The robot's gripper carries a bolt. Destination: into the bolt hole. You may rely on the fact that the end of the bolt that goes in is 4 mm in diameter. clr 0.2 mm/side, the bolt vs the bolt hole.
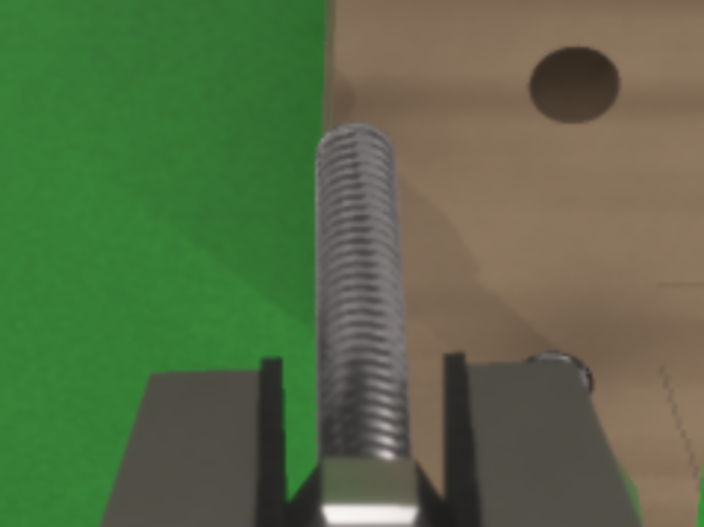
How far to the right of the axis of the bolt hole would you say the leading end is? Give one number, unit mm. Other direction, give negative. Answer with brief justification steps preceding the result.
Leading end at [355, 153], bolt hole at [574, 85]
Gap along the axis ≈ 1.9 mm
Pushed straight in, it lands at [354, 132]
Its miss has a component of 223.6 px to the left
Scale that way ≈ 20.41 px/mm
Offset = 223.6 / 20.41 = 11.0 mm
So: -11.0
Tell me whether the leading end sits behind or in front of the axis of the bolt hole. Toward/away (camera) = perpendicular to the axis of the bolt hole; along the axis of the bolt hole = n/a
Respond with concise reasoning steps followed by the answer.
Leading end at [355, 153], bolt hole at [574, 85]
Gap along the axis ≈ 1.9 mm
Pushed straight in, it lands at [354, 132]
Its miss has a component of 24.6 px away from the viewer
Scale that way ≈ 17.26 px/mm
Offset = 24.6 / 17.26 = 1.4 mm
So: behind
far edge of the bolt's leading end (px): [359, 186]
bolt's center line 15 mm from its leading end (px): [361, 348]
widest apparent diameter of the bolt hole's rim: 91 px
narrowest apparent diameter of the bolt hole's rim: 77 px
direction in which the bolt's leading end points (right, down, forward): [-0.03, -0.43, 0.90]
